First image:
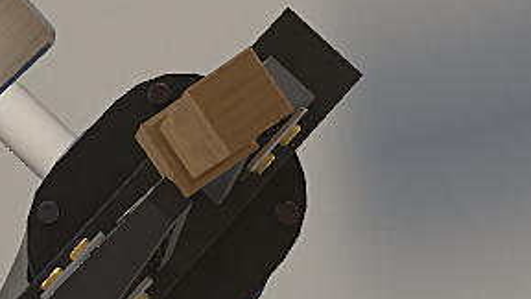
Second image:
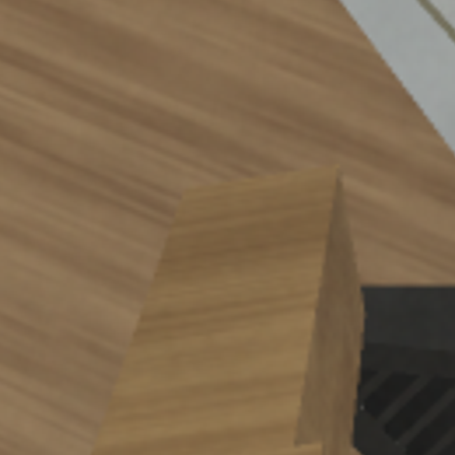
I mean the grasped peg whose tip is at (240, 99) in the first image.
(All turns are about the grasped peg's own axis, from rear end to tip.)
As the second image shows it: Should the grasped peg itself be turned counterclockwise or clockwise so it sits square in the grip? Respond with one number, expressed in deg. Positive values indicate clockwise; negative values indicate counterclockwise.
12.6
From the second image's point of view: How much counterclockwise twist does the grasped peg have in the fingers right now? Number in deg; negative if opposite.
12.6
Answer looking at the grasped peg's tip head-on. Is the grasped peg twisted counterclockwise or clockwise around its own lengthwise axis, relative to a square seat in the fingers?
clockwise
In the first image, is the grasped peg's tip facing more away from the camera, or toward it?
toward
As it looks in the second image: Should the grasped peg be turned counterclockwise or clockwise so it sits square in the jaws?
clockwise
